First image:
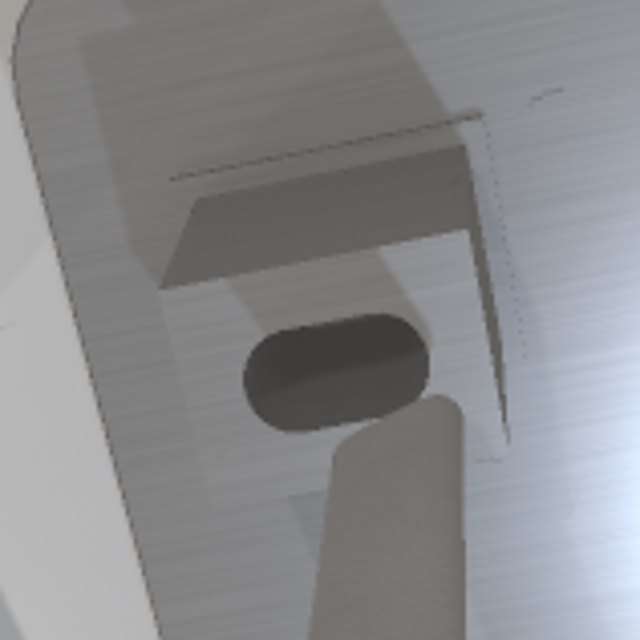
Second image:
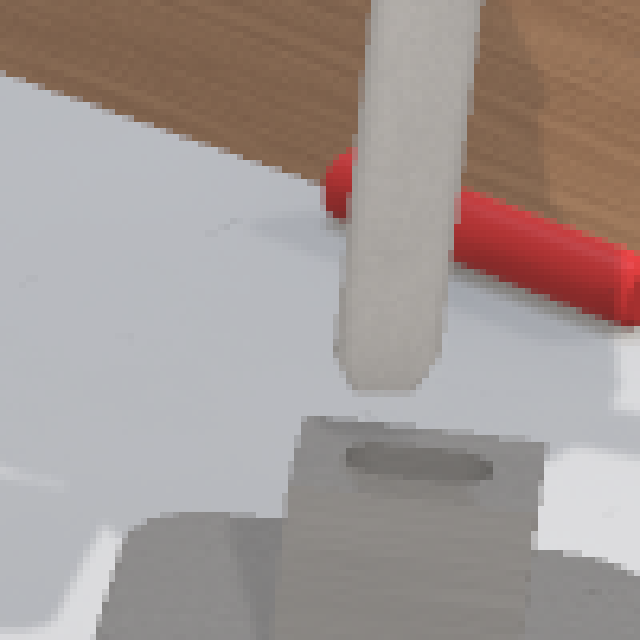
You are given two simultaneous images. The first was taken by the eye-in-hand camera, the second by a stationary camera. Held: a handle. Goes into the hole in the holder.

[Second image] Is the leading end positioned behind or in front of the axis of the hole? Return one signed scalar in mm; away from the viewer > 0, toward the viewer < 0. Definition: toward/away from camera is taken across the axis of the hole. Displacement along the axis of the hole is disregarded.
+3.7
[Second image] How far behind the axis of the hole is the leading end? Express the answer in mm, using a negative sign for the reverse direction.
+3.7
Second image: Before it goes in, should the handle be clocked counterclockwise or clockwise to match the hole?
clockwise
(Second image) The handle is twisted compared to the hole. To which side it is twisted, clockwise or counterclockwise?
Counterclockwise
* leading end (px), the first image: [398, 426]
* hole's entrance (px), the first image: [336, 373]
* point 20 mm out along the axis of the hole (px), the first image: [326, 444]
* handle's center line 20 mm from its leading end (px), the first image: [393, 502]
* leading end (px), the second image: [382, 388]
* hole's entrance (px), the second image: [418, 463]
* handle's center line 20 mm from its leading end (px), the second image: [403, 208]
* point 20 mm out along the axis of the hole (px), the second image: [439, 284]
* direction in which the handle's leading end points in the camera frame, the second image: [-0.04, 0.86, 0.51]
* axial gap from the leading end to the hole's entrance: 6.4 mm
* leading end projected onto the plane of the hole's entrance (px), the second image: [376, 444]
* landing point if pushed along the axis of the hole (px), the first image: [400, 404]
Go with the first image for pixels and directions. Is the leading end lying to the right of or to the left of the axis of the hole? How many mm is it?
5.5 mm right
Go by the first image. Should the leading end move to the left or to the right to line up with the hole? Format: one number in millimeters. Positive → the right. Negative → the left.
-5.5
